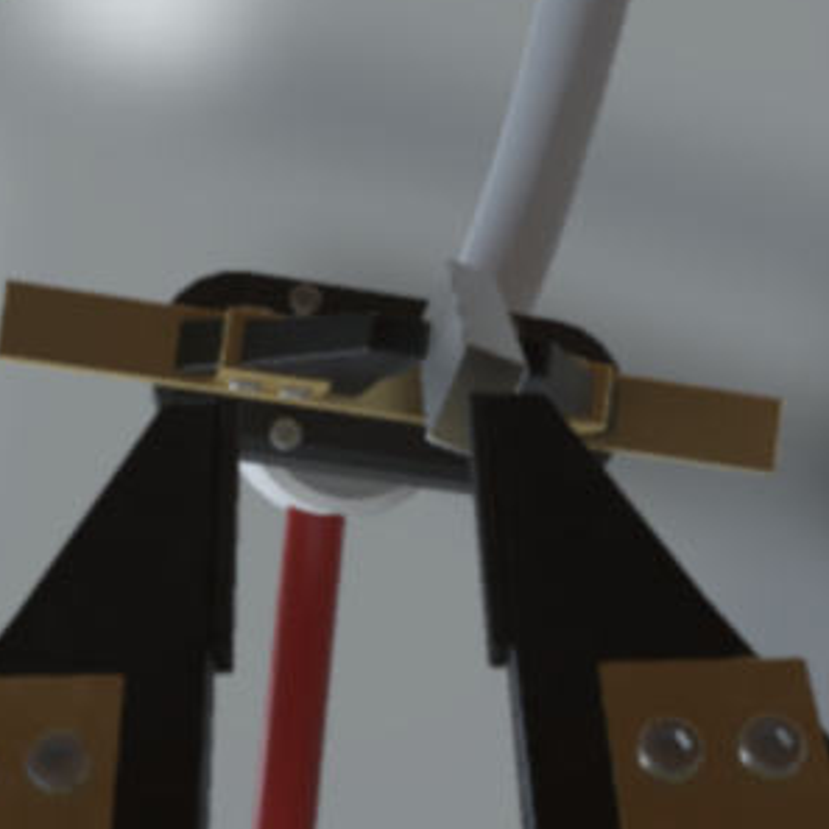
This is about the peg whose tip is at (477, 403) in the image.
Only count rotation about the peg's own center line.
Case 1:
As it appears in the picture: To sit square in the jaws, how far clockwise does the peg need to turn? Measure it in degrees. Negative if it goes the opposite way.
-11
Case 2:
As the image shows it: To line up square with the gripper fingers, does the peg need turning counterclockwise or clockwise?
Counterclockwise
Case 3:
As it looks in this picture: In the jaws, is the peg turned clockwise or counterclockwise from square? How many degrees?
11 degrees clockwise
